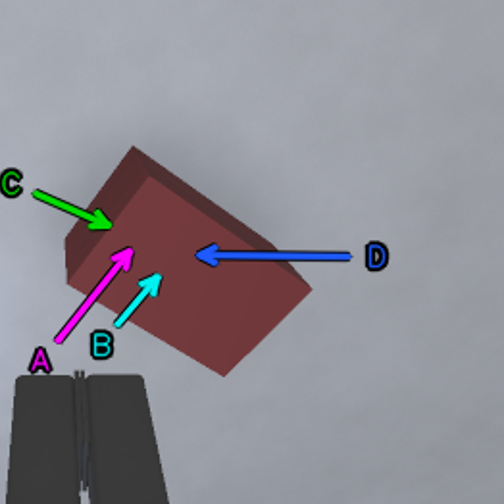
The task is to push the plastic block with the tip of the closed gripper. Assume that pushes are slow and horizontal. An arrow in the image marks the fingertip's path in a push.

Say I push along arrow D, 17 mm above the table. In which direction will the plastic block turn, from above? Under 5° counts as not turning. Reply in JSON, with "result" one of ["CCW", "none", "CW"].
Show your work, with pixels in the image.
The push goes from (348, 256) to (199, 255).
In the image, it goes mostly left.
The center of mass is at (178, 262). Projected to the push's height, it's at (175, 254).
The push's line passes through the center of mass.
Pushing left, through the center of mass, slides it with almost no turn.
Answer: {"result": "none"}
